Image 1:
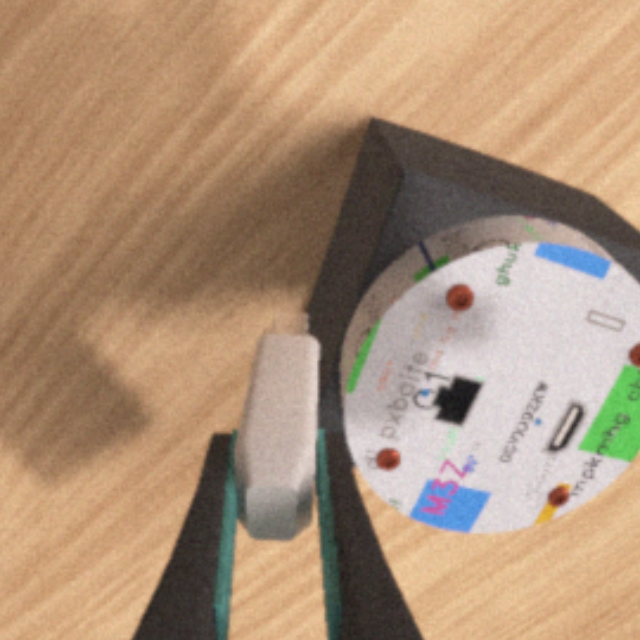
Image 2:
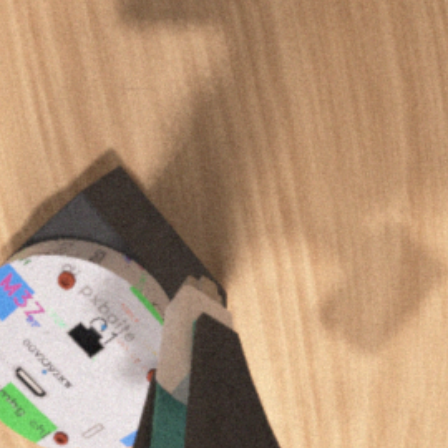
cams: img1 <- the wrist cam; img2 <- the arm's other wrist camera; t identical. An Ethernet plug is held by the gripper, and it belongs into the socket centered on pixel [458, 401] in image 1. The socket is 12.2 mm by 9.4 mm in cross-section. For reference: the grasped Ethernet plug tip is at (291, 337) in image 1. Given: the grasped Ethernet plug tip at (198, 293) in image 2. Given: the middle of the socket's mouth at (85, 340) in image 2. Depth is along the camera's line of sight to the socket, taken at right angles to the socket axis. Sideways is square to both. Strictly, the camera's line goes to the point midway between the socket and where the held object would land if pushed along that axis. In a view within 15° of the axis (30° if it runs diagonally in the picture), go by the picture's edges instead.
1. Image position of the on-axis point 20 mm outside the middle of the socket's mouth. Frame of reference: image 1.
(477, 453)

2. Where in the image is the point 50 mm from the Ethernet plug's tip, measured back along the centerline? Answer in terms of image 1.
(274, 491)

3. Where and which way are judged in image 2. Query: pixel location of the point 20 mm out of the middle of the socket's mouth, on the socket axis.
(69, 370)

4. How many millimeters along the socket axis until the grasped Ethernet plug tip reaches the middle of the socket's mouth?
6 mm

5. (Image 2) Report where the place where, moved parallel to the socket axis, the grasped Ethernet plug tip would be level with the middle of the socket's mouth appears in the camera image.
(199, 286)

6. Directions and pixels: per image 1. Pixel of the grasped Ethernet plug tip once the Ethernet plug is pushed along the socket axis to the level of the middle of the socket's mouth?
(291, 323)

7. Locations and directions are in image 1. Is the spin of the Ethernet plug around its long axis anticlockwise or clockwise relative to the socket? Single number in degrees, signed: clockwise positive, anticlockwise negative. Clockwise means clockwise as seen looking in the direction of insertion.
-16

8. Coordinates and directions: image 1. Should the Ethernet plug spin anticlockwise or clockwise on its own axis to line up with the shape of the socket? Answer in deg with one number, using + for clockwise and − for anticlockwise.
16

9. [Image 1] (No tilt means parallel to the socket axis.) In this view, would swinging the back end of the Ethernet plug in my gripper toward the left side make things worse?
Yes

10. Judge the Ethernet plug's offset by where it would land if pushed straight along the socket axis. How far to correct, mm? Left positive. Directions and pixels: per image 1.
-33 mm

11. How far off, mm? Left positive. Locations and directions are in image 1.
33 mm

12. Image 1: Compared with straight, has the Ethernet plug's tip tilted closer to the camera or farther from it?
Farther from the camera.

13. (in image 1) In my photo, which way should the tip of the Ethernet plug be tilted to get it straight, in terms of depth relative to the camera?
Toward the camera

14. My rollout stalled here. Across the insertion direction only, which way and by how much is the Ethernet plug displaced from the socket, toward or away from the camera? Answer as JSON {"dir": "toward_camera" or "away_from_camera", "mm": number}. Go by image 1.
{"dir": "toward_camera", "mm": 28}

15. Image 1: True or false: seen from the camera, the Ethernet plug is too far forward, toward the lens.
True

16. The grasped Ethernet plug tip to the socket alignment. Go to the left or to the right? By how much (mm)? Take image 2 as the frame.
left, 28 mm

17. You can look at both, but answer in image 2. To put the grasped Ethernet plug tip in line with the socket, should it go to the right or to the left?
left
